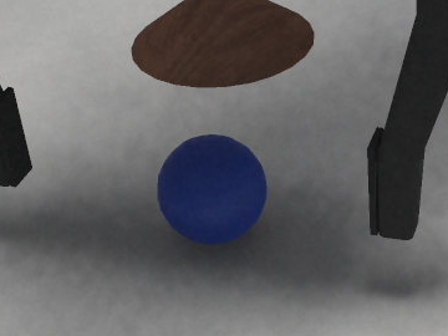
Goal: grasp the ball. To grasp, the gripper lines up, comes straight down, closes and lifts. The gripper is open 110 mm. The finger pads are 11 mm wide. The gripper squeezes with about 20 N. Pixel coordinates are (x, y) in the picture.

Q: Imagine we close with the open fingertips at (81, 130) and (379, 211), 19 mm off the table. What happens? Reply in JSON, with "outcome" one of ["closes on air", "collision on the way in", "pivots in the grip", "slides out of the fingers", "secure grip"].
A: {"outcome": "secure grip"}
